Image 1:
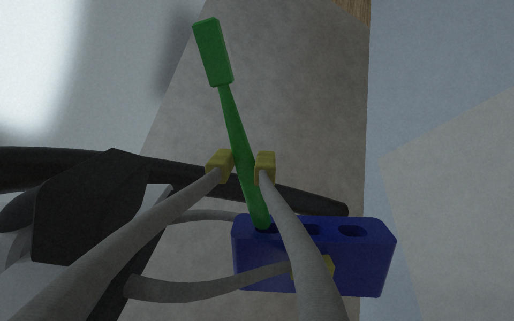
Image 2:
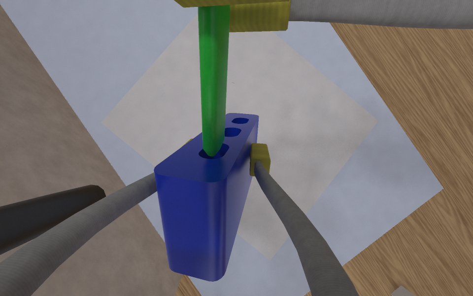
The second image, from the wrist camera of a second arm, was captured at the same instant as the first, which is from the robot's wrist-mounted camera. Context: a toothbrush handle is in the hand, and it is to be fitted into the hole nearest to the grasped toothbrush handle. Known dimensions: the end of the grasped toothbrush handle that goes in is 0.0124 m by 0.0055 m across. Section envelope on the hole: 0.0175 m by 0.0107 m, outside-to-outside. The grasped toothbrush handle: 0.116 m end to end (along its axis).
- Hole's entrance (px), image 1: [268, 227]
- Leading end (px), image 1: [263, 227]
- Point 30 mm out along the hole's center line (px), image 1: [268, 187]
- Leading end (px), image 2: [213, 151]
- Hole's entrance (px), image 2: [214, 150]
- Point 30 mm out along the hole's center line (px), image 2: [213, 73]
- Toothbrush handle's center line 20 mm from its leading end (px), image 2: [214, 104]
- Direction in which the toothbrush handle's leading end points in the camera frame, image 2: [-0.08, 0.82, 0.57]
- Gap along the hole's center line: 0.9 mm
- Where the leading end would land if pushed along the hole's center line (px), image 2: [213, 153]
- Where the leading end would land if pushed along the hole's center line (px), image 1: [263, 228]
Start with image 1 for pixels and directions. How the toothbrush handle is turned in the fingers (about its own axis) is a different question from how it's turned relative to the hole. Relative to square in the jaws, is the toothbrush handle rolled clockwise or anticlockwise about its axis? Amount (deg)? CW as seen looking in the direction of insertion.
6 deg clockwise
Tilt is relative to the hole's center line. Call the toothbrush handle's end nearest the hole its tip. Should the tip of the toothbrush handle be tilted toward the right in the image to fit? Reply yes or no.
no
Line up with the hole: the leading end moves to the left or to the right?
Right
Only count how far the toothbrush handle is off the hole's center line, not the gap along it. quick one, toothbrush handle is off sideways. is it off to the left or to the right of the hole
to the left
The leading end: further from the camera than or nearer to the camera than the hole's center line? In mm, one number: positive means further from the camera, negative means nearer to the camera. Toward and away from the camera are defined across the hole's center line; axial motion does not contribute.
-0.7
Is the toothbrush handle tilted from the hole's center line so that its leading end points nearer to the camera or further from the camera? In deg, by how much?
5 deg further
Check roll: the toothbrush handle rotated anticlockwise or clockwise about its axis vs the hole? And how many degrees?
6 deg clockwise
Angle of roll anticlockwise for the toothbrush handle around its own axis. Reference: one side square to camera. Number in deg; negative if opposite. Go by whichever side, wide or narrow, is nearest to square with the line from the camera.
-20
